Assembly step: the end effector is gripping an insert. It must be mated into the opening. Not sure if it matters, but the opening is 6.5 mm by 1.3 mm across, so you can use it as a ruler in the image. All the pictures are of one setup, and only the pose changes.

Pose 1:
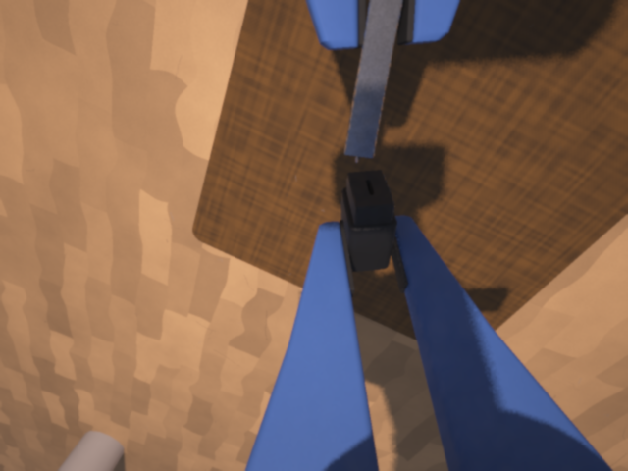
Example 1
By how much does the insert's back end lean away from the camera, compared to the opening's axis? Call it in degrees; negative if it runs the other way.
-7
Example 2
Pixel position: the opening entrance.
(370, 187)
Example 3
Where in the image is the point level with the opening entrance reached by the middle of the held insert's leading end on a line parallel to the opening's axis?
(355, 186)
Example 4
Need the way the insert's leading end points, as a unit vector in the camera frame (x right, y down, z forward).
[-0.03, 0.58, 0.81]

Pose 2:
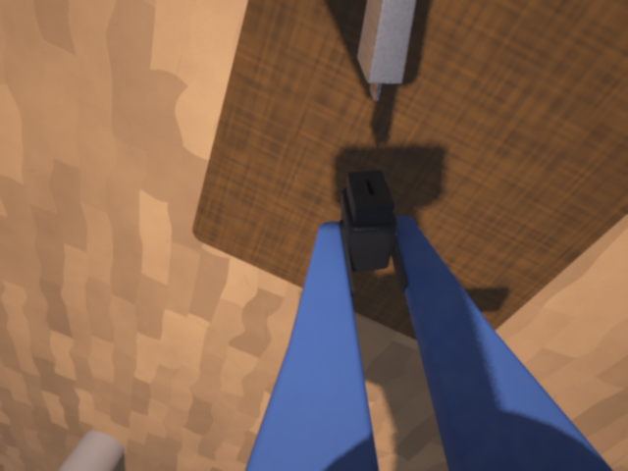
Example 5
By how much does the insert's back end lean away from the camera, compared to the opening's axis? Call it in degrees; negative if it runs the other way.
1
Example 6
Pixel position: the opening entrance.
(370, 187)
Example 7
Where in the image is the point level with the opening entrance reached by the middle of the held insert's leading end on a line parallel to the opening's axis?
(365, 187)
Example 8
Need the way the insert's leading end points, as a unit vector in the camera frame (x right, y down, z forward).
[-0.04, 0.68, 0.73]

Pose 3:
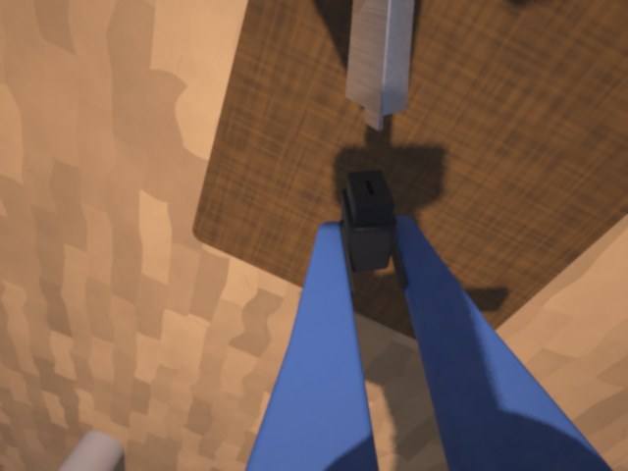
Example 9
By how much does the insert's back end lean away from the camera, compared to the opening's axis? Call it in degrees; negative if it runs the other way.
5
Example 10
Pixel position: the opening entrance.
(370, 187)
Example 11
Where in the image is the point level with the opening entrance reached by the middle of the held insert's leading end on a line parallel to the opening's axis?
(366, 190)
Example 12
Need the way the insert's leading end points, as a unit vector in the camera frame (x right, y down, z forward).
[0.05, 0.74, 0.67]

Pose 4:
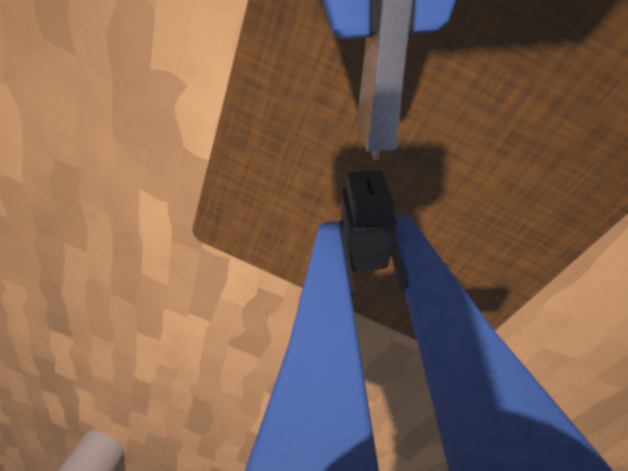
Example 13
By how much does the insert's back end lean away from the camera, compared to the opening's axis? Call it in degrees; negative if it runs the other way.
0
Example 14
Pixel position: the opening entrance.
(370, 187)
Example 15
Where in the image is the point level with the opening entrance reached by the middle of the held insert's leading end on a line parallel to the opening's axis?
(370, 187)
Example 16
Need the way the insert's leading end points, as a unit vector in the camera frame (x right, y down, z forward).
[0.04, 0.68, 0.73]

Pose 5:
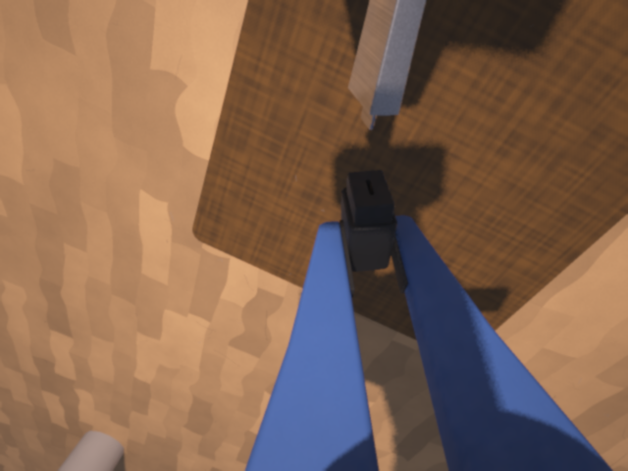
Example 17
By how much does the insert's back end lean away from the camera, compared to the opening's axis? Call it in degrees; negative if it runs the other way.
3
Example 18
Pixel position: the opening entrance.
(370, 187)
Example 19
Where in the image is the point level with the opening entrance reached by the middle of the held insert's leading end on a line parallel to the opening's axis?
(361, 189)
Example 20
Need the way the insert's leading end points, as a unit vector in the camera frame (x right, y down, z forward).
[-0.11, 0.70, 0.70]

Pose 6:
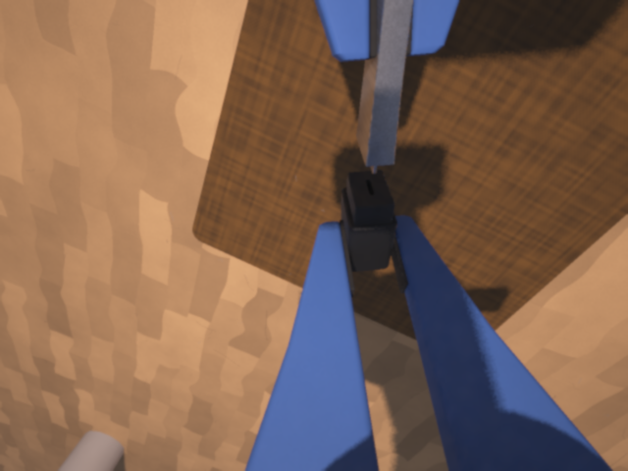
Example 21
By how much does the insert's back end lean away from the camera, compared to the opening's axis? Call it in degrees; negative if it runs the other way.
0
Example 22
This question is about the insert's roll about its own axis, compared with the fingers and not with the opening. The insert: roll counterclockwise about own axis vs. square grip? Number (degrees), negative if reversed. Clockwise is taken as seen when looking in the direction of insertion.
-1
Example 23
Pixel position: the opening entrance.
(370, 187)
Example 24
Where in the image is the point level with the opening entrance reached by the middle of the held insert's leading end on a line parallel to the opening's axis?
(370, 187)
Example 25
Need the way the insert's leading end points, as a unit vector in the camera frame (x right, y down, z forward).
[0.04, 0.67, 0.74]
